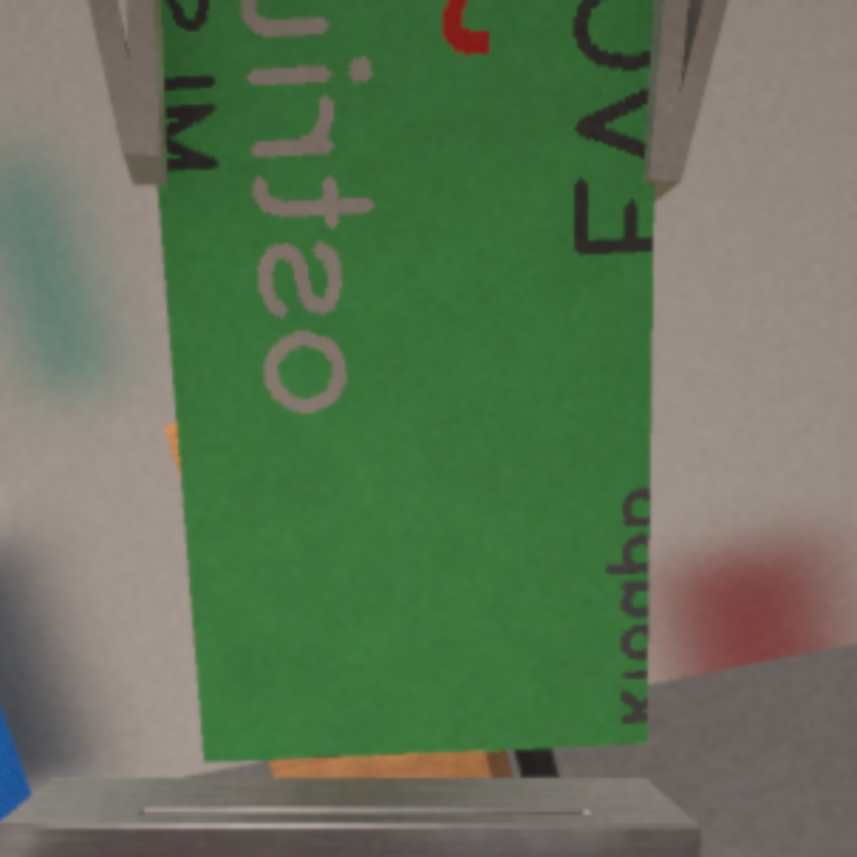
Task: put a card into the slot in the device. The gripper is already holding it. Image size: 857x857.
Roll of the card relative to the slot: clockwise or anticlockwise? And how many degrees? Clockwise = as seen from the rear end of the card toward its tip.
Clockwise, 0.4°

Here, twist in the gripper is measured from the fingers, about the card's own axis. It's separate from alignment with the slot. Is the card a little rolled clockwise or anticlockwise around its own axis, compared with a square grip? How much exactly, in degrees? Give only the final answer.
Clockwise, 7.2°

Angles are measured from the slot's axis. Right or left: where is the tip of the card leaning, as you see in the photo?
right

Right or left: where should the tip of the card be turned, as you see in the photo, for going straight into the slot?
left

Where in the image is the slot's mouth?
[364, 811]

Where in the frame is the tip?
[424, 753]

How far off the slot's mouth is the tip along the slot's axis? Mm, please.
7 mm

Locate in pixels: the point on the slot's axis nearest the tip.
[364, 753]

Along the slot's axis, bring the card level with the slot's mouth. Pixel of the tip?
[423, 810]
